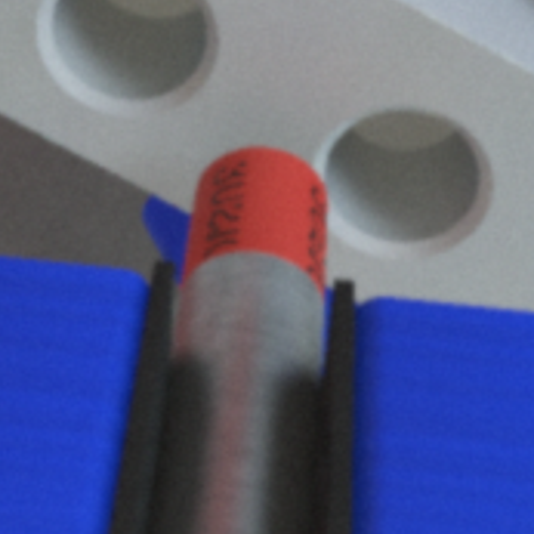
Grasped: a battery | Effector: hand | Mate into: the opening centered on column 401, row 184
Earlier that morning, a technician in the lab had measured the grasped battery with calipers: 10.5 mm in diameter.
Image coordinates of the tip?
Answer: (261, 197)

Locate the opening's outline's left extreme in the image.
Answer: (323, 177)

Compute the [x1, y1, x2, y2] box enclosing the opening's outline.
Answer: [324, 117, 480, 249]

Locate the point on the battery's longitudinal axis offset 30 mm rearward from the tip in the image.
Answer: (234, 482)

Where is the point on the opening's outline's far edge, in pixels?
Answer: (394, 249)

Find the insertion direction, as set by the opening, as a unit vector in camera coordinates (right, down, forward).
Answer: [0.14, -0.45, 0.88]

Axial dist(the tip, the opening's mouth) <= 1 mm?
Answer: No

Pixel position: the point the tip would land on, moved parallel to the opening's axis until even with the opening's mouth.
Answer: (264, 175)

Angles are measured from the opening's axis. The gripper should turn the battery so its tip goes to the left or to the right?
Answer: So the tip goes to the right.

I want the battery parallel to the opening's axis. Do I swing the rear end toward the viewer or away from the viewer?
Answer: Toward

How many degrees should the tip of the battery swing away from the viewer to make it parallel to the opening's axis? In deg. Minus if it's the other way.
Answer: 5

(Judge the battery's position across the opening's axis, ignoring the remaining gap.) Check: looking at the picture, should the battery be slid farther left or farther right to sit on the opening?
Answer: Farther right

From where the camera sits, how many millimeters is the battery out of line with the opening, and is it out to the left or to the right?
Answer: 10.9 mm, to the left
